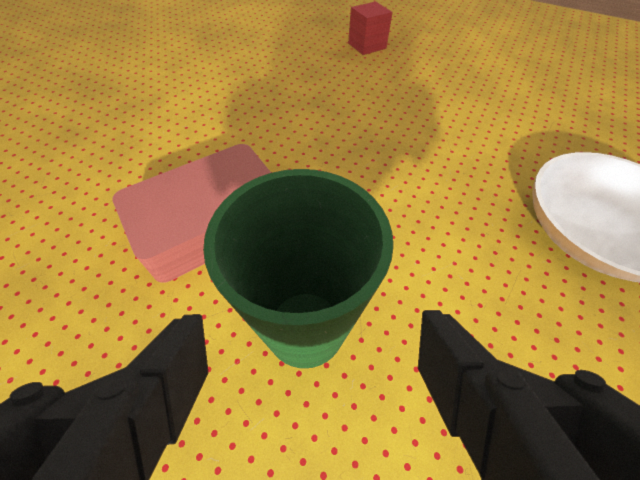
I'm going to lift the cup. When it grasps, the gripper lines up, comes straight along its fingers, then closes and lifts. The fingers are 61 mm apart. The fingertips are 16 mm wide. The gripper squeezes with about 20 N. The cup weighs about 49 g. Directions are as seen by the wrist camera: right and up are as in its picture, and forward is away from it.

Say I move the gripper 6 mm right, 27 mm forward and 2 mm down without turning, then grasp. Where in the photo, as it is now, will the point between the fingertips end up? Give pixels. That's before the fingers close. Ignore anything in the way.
[330, 323]

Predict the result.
A finger hits the cup on the way in.
